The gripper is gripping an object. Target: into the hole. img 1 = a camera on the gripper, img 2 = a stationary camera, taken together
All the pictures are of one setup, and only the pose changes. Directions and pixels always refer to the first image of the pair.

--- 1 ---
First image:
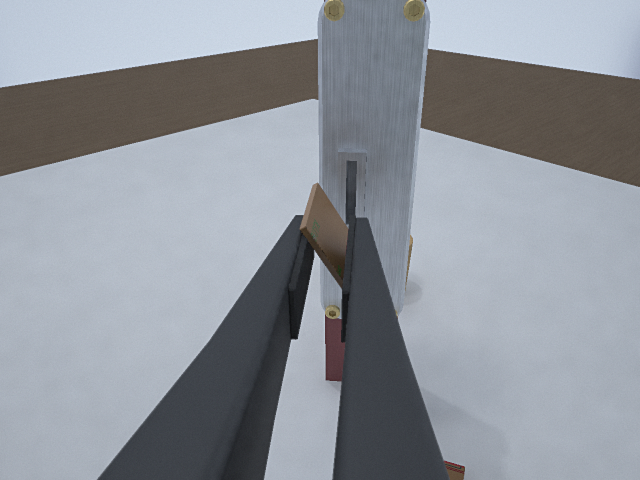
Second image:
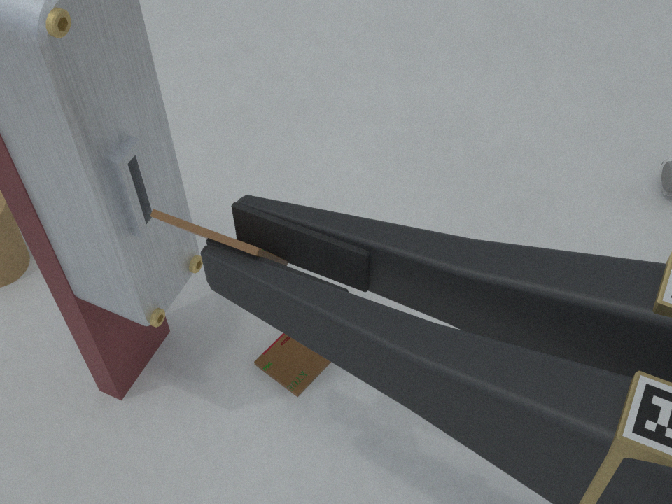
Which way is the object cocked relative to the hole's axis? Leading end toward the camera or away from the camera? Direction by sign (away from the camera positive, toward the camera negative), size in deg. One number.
0.8

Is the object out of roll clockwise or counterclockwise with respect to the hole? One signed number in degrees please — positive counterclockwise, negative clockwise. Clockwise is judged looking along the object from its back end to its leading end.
31.7

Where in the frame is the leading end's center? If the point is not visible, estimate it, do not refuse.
x=333, y=211

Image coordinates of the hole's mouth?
x=351, y=193

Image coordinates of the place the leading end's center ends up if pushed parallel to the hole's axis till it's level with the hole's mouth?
x=336, y=195

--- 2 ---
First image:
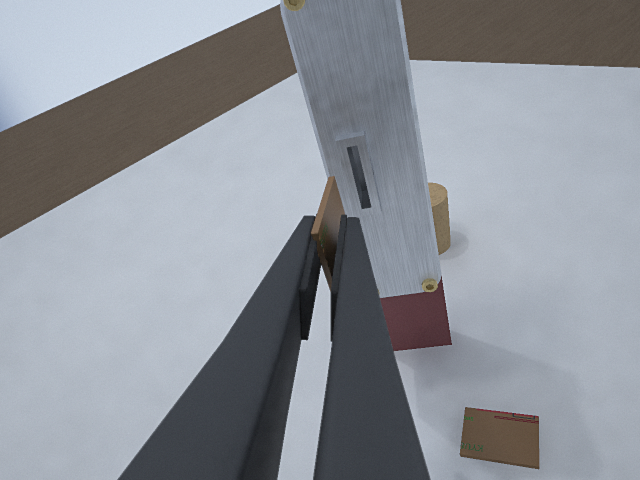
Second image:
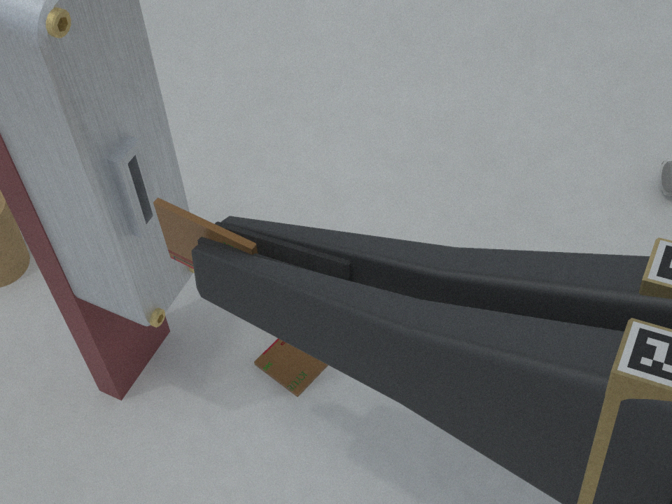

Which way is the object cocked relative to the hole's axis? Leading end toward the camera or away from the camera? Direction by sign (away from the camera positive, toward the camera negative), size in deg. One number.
-0.6

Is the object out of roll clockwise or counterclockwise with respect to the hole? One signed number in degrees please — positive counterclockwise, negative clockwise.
0.5

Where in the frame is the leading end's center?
x=340, y=206

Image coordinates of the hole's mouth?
x=359, y=178

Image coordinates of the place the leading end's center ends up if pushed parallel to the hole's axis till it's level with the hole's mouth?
x=341, y=188
